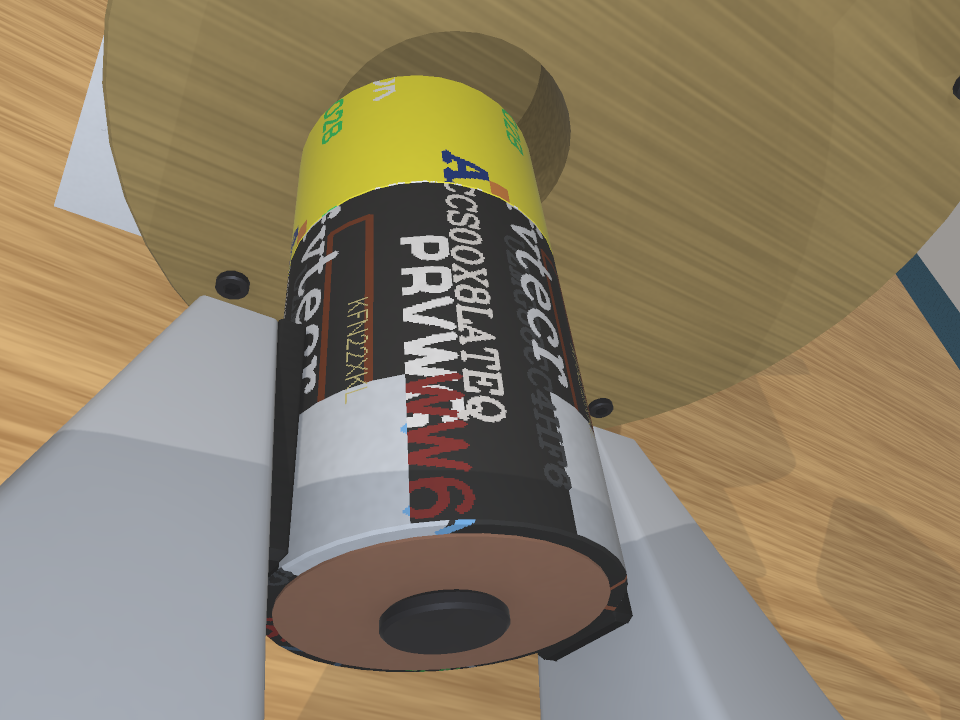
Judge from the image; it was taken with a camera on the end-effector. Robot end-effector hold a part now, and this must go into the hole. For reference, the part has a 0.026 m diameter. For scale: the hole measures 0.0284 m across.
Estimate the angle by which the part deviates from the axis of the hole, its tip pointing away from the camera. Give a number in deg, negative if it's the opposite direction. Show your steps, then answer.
If it were straight, the part would be seen about 36° from end-on
It's seen about 36° from end-on
Its rear end leans 36 - 36 = 0°
Answer: 0

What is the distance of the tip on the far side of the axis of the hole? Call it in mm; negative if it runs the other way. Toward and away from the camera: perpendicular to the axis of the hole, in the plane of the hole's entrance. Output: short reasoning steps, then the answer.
Tip at (417, 180), hole at (450, 151)
Gap along the axis ≈ 3.9 mm
Pushed straight in, it lands at (415, 160)
Its miss has a component of 4.1 px farther from the camera
Scale that way ≈ 7.37 px/mm
Offset = 4.1 / 7.37 = 0.6 mm
Answer: 0.6

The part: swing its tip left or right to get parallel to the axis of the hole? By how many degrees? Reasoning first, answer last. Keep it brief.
Tip at (417, 180)
50 mm back along its center line: (444, 614)
If it were straight, that would be at (468, 607)
The difference has a component of 25.7 px left
At about 14.35 px/mm, that's 25.7 / 14.35 = 1.8 mm
Its rear end leans asin(1.8 / 50) = 2° that way, so its tip points right
Answer: 2° left

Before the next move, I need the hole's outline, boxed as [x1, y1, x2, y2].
[326, 32, 570, 245]

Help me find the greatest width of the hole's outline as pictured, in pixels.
245

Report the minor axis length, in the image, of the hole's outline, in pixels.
212

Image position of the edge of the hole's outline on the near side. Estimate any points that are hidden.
(435, 32)

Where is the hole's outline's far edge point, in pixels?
(462, 244)

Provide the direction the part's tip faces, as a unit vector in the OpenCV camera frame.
[-0.09, -0.76, 0.64]

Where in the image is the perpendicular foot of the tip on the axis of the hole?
(454, 171)
